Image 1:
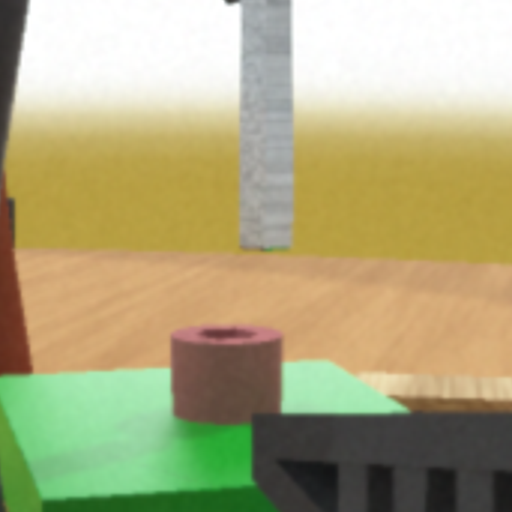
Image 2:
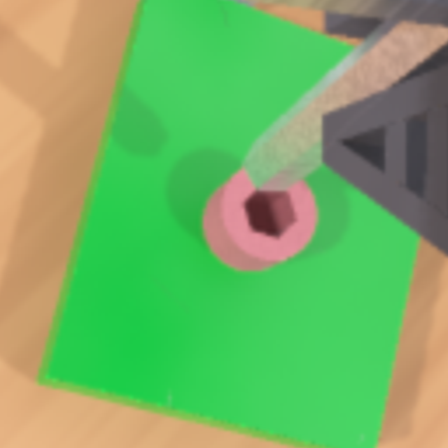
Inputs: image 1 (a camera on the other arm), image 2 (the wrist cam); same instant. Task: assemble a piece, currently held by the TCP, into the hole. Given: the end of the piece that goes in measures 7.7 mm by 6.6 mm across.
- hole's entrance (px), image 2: (269,211)
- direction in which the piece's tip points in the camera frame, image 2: [-0.35, 0.10, 0.93]
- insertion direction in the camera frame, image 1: [0.00, 0.97, 0.24]
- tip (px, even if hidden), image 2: (268,167)
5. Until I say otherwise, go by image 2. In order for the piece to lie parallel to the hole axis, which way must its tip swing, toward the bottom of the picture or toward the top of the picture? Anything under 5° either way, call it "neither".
neither
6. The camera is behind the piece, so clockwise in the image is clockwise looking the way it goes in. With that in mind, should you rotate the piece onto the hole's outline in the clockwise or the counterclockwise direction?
Rotate it in the clockwise direction.
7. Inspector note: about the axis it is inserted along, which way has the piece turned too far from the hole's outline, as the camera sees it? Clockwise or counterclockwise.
counterclockwise
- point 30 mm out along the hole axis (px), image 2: (350,155)
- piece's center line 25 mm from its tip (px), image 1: (266,48)
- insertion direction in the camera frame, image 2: [-0.35, 0.10, 0.93]
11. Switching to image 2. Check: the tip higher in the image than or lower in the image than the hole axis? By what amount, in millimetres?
higher, 3 mm
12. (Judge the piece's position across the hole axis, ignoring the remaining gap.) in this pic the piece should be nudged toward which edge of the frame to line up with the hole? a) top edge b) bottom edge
b
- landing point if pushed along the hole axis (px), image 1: (265,335)
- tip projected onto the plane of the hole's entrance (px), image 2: (244,187)
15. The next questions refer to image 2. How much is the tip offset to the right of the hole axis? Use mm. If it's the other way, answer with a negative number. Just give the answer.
-4
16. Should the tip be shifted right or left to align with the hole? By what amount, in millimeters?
right, 4 mm
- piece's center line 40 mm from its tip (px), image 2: (397,62)
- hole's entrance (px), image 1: (226,333)
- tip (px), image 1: (265,248)
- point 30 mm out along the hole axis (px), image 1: (226,97)
